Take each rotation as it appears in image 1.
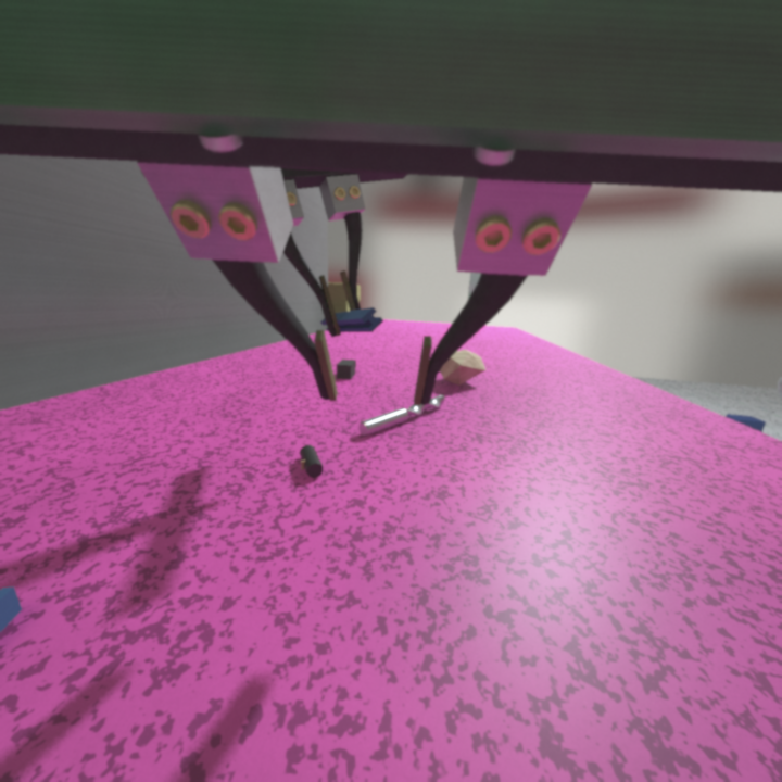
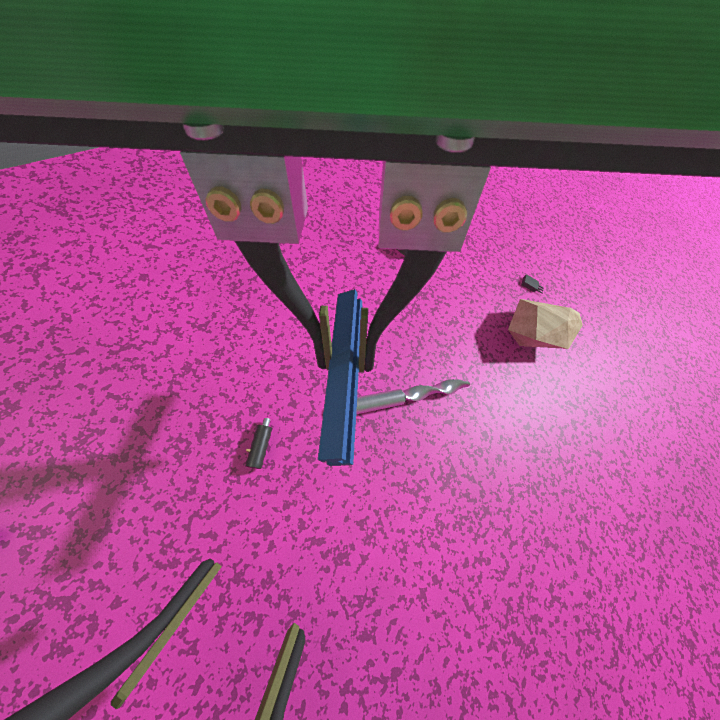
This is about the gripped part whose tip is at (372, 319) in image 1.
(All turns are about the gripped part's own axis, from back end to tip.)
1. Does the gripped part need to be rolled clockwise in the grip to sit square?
yes
